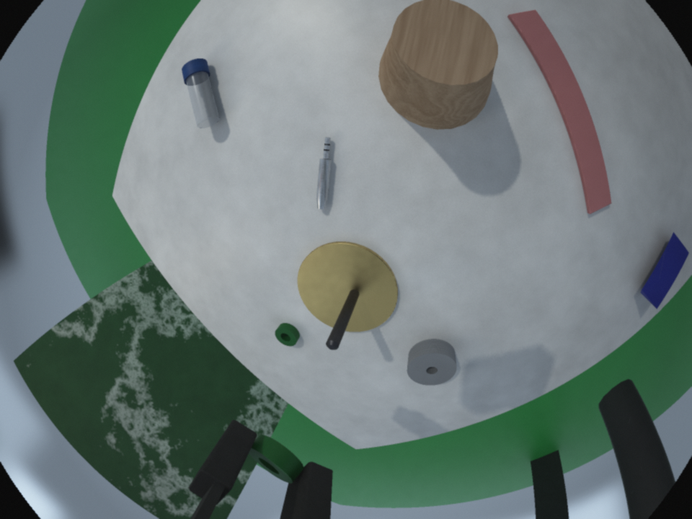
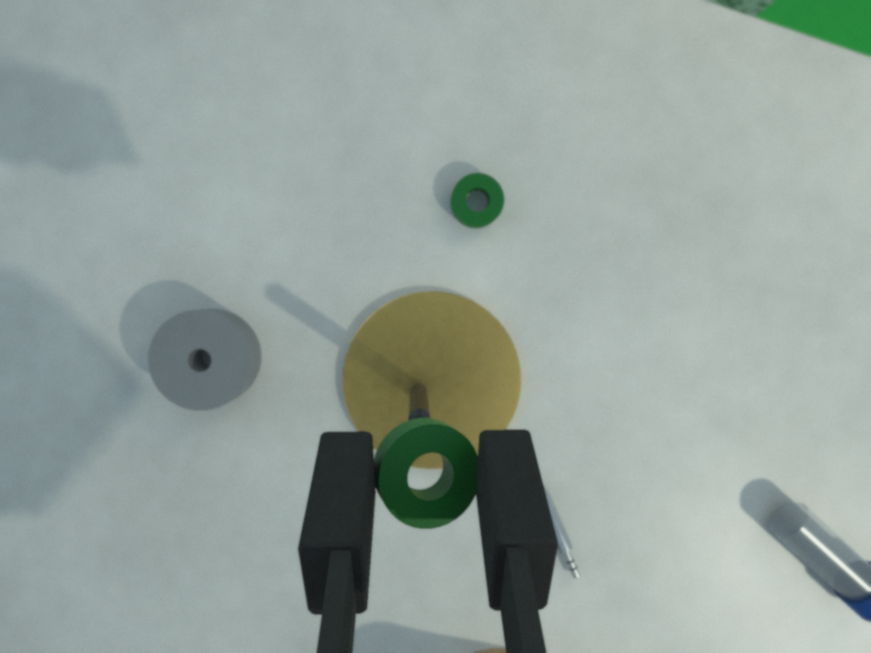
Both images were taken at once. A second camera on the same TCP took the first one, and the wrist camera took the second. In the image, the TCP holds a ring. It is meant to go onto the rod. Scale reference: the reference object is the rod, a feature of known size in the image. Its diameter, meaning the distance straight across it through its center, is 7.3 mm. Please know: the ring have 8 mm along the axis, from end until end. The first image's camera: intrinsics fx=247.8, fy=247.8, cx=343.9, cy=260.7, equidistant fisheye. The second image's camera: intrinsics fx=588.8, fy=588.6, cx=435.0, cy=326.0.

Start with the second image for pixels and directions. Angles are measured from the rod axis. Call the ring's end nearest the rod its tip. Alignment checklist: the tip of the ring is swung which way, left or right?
left
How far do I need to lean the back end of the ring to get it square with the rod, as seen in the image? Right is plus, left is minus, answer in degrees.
-14°
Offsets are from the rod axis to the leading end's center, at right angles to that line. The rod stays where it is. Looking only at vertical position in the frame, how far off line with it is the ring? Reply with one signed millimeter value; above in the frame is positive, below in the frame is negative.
+3 mm
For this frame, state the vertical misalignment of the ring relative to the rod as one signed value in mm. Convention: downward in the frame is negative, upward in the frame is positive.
+3 mm
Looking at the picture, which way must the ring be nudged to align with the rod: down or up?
Down
